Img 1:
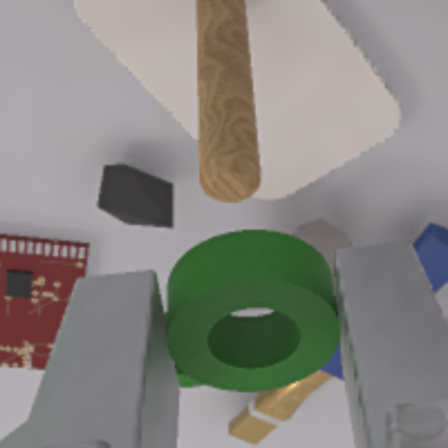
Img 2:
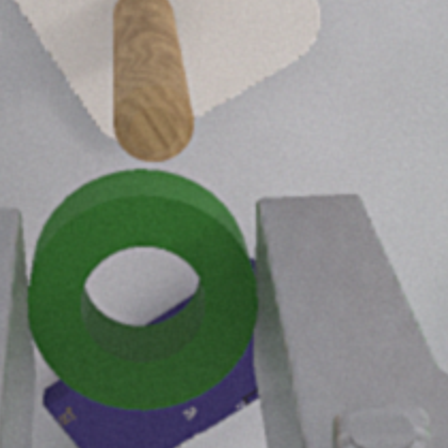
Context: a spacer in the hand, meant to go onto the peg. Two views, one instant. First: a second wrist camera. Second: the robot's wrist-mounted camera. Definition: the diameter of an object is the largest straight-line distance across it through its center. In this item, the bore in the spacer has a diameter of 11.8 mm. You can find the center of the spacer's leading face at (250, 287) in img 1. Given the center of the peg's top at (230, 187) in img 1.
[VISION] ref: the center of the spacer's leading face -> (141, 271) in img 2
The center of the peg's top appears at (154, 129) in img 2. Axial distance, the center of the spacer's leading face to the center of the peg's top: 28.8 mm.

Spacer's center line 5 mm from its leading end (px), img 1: (252, 315)
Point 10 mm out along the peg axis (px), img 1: (233, 228)
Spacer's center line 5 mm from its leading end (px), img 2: (142, 290)
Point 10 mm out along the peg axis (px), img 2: (157, 156)
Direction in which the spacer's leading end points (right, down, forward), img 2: [-0.08, -0.30, 0.95]
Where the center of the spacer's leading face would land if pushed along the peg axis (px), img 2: (136, 175)
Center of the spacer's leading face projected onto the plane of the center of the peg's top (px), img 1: (241, 156)
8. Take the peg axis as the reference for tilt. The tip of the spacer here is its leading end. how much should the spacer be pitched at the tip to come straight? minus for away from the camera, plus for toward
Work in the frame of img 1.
-3°
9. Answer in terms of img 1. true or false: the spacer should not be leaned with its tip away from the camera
false
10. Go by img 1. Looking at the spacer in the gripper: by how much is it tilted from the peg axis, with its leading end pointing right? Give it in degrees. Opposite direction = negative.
0
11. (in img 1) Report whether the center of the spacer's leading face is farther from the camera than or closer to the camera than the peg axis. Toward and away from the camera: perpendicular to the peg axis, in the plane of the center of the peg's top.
Closer
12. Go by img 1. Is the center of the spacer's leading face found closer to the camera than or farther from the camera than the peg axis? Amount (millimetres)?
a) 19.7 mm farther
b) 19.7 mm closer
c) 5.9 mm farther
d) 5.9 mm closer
d
